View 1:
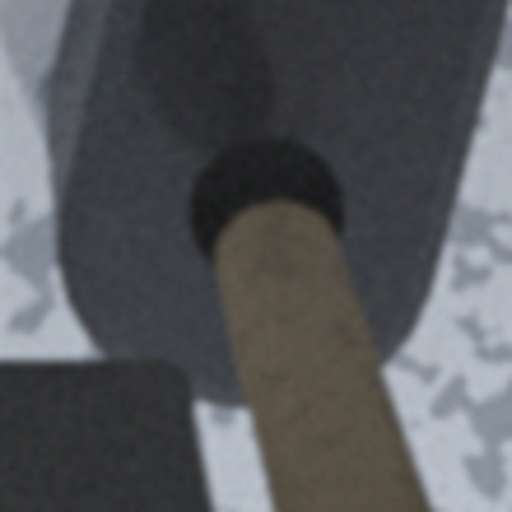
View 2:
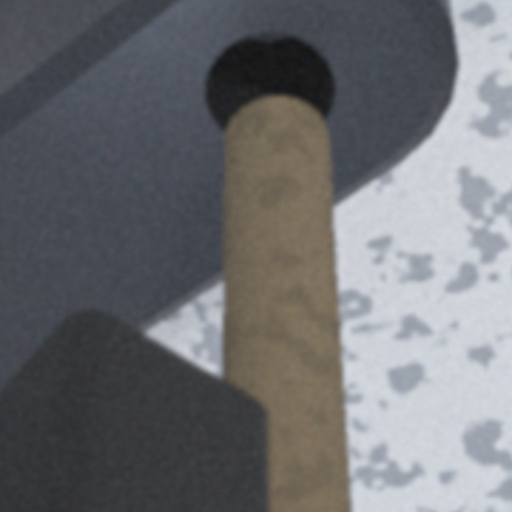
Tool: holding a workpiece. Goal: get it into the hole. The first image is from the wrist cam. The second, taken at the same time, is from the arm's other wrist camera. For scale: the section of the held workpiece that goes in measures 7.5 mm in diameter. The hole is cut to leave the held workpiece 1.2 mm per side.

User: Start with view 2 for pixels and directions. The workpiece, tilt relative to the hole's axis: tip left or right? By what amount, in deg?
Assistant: 0 degrees
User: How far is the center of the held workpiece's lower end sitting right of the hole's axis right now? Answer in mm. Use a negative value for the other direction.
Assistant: 0.5
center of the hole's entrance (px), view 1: [266, 212]
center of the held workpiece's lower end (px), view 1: [277, 262]
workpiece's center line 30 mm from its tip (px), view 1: [337, 462]
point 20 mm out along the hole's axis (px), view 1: [300, 323]
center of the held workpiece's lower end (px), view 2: [276, 142]
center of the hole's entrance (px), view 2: [269, 91]
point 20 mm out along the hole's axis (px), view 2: [271, 253]
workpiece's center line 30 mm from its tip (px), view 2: [284, 421]
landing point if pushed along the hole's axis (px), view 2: [276, 85]
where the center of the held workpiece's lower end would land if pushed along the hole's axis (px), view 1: [265, 222]
